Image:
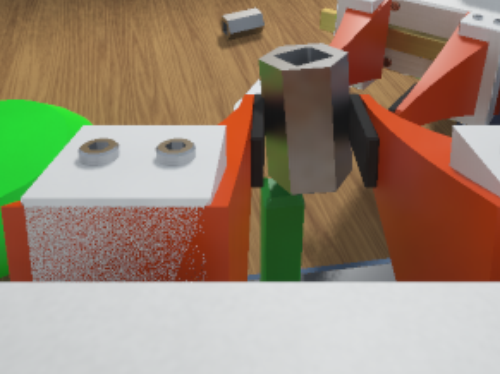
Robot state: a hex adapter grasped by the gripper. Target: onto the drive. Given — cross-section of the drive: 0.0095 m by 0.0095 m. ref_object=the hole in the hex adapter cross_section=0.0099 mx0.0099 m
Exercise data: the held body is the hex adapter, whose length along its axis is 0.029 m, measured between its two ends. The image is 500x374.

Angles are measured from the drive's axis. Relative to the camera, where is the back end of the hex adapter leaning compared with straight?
Away from the camera

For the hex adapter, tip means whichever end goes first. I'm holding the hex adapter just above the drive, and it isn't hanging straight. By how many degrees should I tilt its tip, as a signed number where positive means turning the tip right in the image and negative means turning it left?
-6°

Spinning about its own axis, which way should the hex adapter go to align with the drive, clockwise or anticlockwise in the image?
It should go clockwise.

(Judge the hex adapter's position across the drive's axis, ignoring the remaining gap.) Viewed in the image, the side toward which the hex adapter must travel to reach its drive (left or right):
Left

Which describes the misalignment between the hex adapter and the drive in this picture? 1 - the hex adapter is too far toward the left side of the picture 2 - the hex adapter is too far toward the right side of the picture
2

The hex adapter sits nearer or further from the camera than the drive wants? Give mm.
Further, 1 mm.

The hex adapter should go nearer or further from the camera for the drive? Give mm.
Nearer, 1 mm.

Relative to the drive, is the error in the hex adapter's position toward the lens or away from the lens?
Away from the lens
